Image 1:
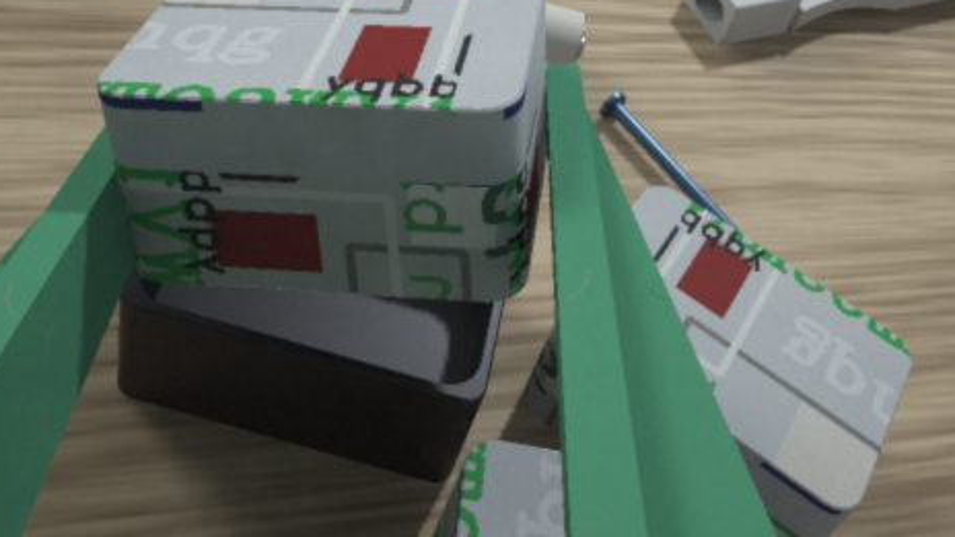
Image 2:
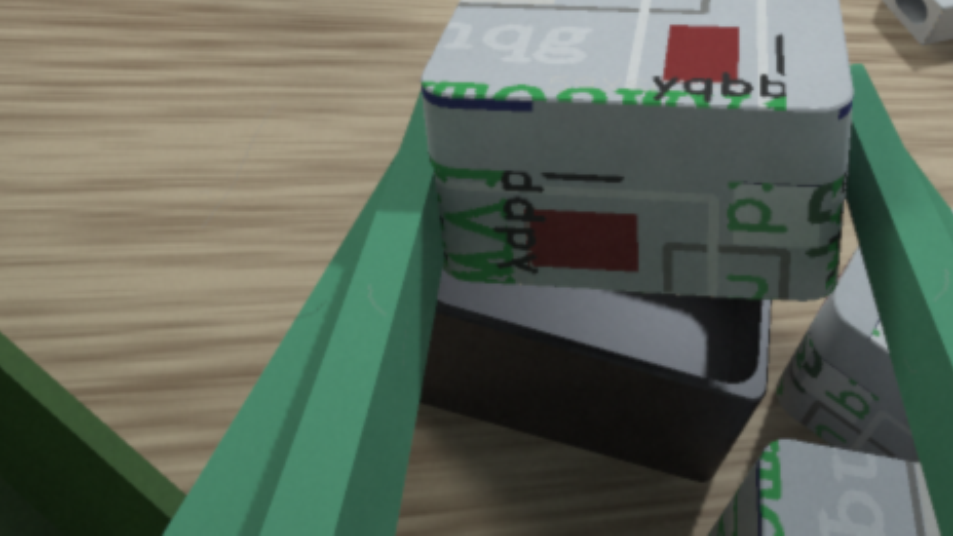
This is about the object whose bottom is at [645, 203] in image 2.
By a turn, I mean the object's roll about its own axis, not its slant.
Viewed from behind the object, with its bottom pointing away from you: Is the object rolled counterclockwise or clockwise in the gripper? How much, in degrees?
Clockwise, 6.8°

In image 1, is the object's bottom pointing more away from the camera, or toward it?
Away
